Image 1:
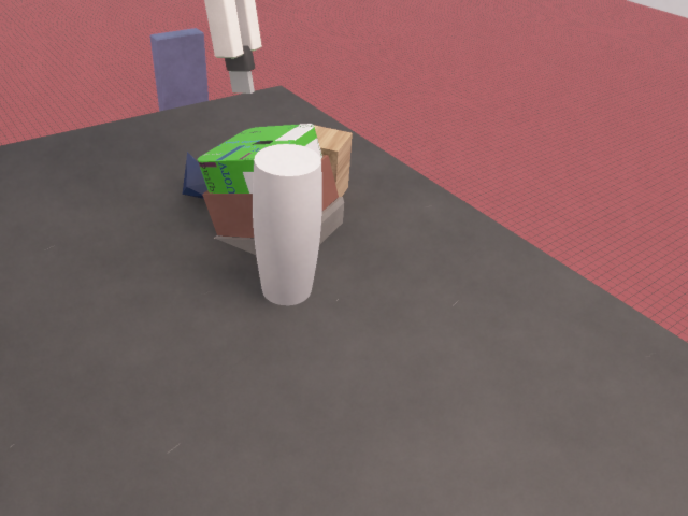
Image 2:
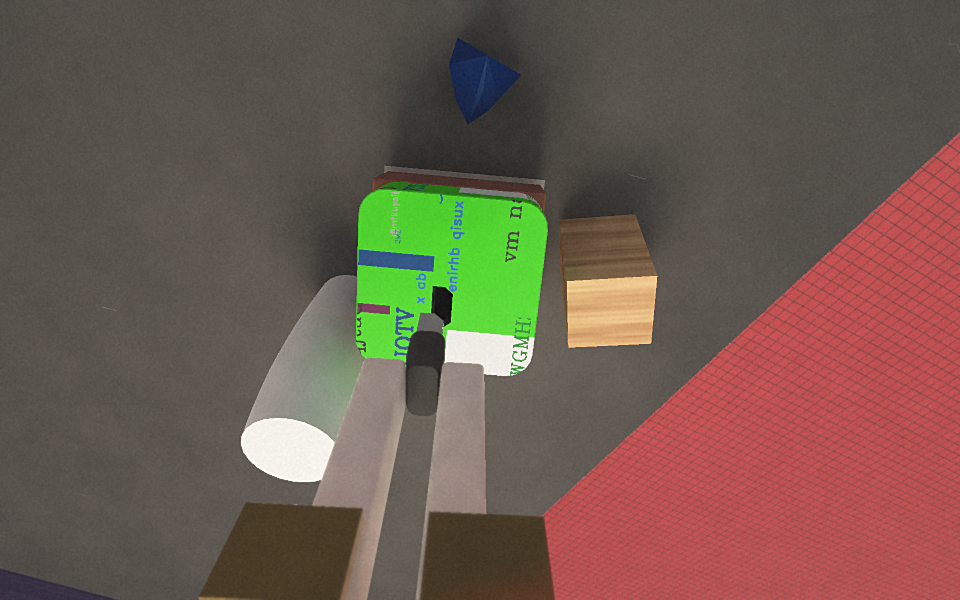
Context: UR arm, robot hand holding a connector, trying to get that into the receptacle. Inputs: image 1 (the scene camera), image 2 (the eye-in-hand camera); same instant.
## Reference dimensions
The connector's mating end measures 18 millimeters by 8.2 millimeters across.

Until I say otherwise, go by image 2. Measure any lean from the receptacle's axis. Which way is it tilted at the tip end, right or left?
left

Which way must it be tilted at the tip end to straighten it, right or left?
right

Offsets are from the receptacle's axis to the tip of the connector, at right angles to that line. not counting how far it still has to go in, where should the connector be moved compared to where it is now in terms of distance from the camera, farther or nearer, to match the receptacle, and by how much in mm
farther, 4 mm

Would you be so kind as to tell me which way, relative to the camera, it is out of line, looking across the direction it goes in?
Toward the camera

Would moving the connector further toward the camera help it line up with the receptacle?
No

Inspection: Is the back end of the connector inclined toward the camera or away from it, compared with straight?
The back end is inclined 7.1° away from the camera.
